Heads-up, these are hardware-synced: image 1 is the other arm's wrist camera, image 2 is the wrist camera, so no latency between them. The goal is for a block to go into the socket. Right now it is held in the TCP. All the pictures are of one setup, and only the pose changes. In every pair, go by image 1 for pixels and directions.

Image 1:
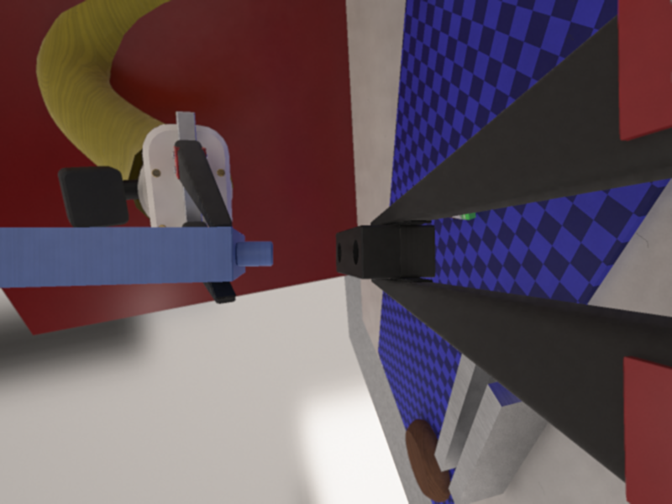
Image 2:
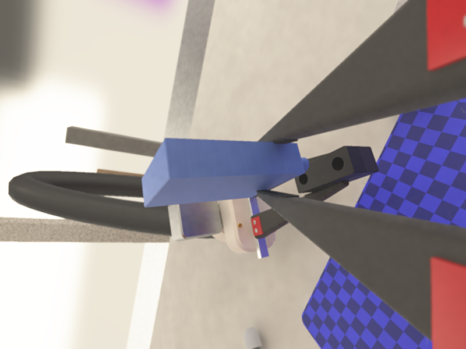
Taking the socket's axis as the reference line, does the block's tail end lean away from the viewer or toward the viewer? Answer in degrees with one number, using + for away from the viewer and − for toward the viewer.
0
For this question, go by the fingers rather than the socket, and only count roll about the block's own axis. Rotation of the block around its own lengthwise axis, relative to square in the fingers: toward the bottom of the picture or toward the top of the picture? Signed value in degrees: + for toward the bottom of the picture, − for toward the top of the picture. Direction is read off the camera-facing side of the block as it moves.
-18
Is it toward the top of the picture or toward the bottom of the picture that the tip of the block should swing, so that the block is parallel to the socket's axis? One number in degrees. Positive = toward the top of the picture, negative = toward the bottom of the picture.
0
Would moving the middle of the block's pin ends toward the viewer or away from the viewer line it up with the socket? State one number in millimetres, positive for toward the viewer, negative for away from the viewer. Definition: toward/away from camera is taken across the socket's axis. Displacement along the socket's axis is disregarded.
0
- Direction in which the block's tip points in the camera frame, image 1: [0.99, -0.01, 0.17]

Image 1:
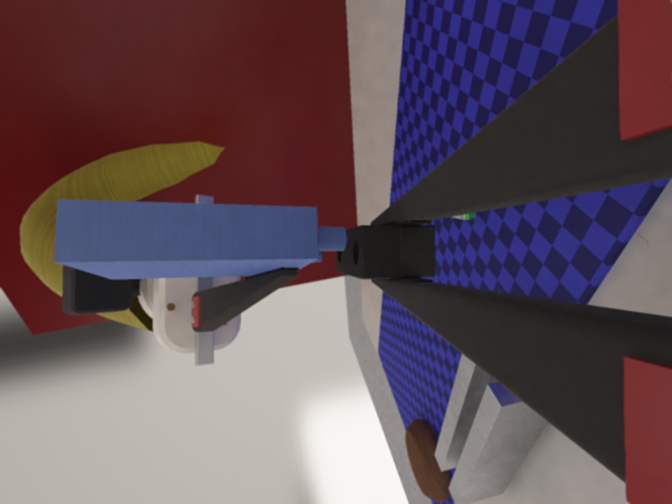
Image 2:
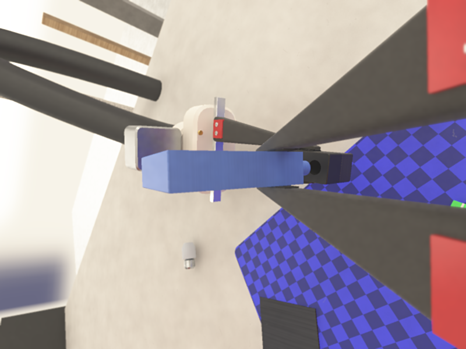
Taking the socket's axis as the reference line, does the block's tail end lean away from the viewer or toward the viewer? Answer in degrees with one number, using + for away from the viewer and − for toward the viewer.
-7
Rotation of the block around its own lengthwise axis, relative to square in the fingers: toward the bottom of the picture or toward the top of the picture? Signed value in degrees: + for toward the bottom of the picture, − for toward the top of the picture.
0
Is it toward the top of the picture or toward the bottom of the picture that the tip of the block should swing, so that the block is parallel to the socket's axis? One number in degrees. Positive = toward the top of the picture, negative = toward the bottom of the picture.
0
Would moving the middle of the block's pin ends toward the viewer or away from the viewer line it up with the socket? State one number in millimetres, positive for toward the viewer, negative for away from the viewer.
0
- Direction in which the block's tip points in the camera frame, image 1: [0.95, -0.01, 0.30]

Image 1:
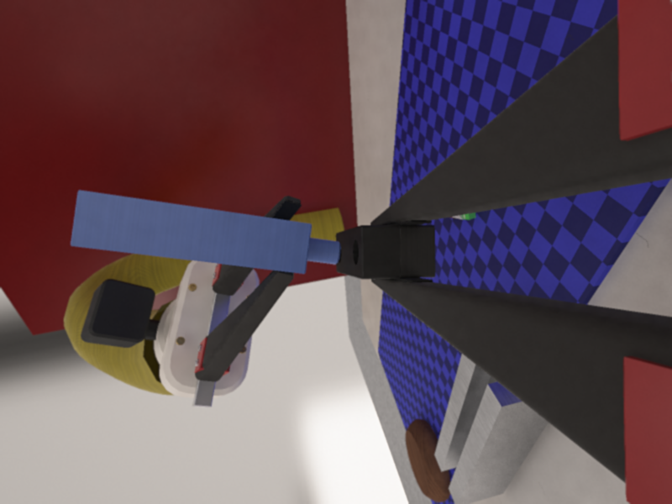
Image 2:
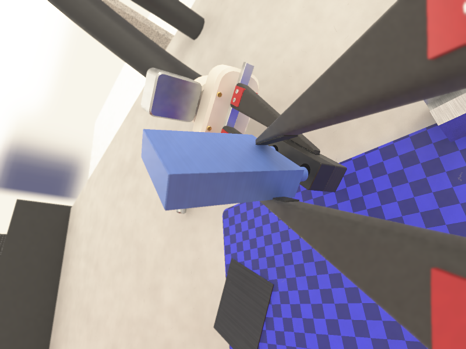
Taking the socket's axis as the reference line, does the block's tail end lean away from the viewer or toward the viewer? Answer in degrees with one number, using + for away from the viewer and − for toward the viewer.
0
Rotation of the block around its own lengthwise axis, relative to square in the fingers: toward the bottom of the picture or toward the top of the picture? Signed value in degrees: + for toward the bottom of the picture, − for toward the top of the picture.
27
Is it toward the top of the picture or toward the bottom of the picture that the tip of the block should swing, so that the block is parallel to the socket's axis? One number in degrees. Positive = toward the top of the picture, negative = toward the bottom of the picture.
8
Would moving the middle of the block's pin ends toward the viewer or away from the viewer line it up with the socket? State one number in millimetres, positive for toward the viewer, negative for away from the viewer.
5
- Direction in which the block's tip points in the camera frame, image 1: [0.98, 0.13, 0.18]

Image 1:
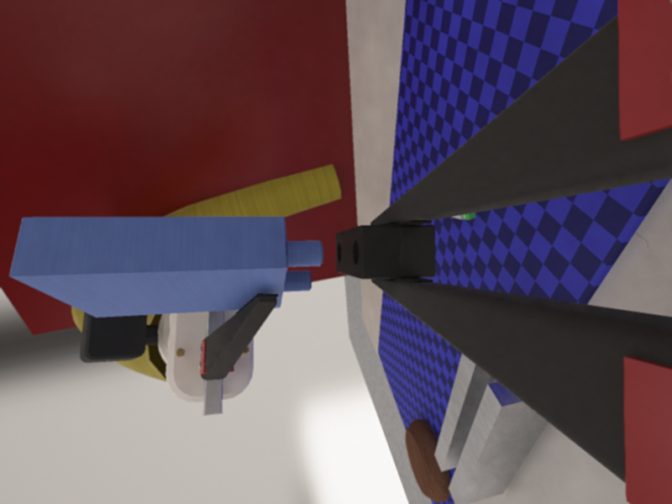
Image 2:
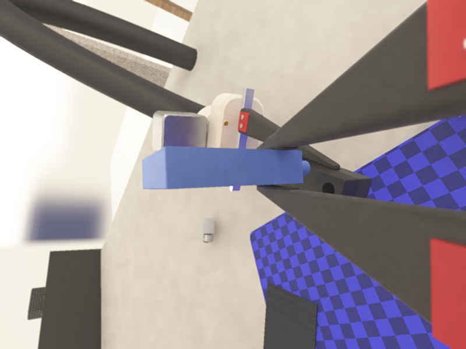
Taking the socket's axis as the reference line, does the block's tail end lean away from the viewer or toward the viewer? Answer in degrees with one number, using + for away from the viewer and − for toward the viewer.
-1
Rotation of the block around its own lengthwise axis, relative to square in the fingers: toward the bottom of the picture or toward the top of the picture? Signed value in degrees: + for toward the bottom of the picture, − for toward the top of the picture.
-3
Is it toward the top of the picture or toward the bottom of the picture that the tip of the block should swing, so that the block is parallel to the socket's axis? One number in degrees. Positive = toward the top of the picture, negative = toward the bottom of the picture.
0
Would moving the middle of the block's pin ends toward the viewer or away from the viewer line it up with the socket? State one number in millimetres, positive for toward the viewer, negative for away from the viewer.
-6
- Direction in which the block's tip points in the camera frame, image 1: [0.98, -0.02, 0.20]

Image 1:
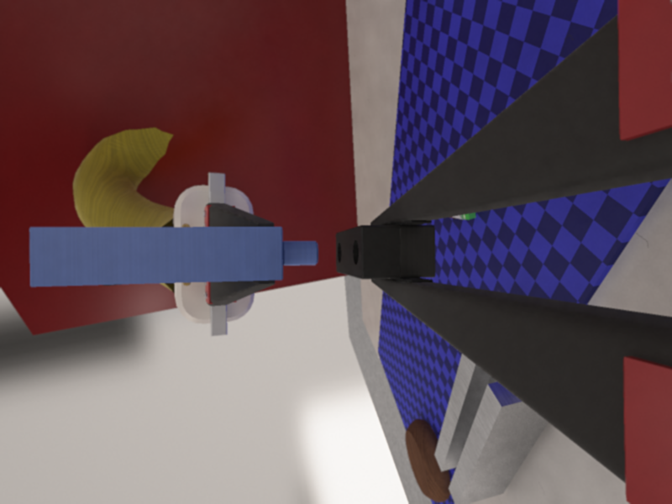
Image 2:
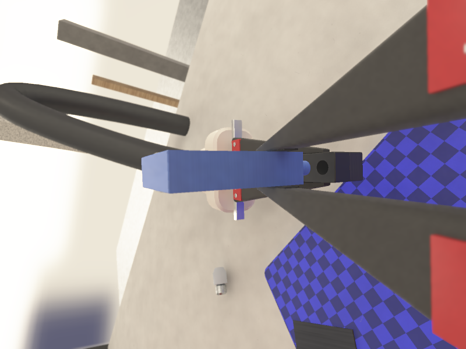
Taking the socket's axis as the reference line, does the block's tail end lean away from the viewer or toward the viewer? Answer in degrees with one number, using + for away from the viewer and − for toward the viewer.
0
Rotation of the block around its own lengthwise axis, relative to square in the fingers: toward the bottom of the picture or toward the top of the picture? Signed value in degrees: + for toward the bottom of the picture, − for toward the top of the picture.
0
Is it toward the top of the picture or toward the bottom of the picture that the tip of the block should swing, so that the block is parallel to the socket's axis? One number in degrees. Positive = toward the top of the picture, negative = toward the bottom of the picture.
0
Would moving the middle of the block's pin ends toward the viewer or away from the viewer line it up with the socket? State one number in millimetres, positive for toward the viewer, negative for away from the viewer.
0
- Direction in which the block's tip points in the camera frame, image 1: [0.98, -0.01, 0.17]
